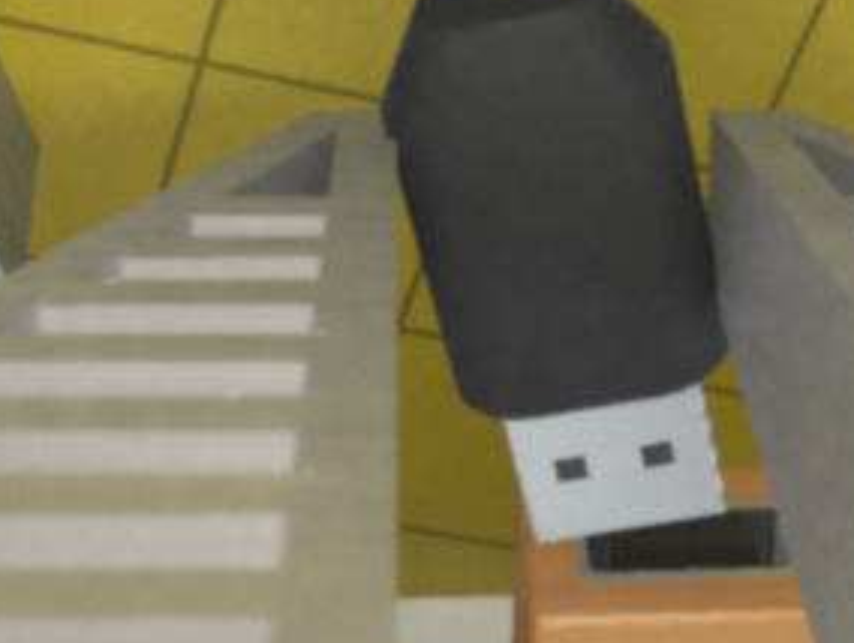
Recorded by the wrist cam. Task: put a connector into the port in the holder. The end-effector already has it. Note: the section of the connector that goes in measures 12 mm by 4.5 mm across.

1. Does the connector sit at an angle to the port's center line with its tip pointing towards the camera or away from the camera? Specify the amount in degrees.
Towards, 1°
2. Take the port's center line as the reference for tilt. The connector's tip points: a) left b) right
b
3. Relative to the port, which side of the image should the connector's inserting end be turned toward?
Left
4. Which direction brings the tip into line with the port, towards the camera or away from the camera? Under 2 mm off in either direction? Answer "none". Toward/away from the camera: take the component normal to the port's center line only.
none
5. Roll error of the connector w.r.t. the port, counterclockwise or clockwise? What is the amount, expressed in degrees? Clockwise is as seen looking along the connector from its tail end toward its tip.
Clockwise, 2°
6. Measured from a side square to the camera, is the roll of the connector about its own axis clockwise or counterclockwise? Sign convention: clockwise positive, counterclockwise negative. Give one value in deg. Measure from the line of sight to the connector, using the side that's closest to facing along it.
5
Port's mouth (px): (685, 540)
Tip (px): (628, 505)
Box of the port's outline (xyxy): [582, 508, 792, 573]
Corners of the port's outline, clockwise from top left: (582, 513), (779, 508), (792, 567), (589, 573)
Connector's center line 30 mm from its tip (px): (534, 114)
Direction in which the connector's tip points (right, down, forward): [0.22, 0.82, 0.53]
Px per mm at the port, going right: 15.9
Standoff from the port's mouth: 4 mm
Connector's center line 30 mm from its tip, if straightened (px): (656, 118)
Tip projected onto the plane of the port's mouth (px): (625, 551)
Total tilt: 13°
